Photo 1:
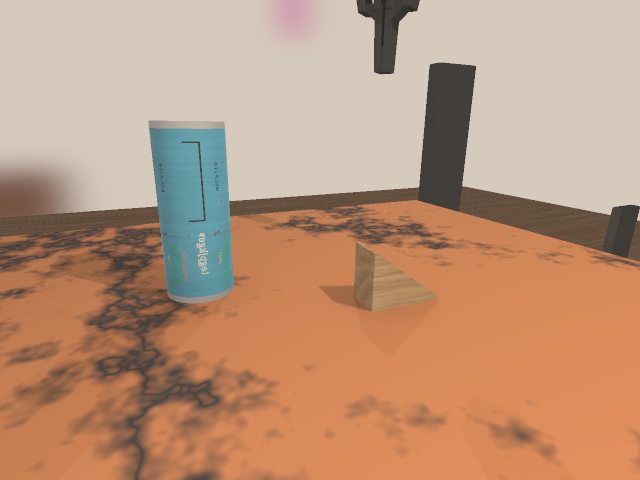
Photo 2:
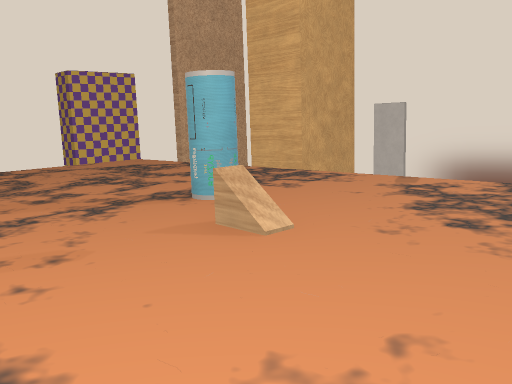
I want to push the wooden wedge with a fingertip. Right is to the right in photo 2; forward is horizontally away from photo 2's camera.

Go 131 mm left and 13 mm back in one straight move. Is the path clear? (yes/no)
yes
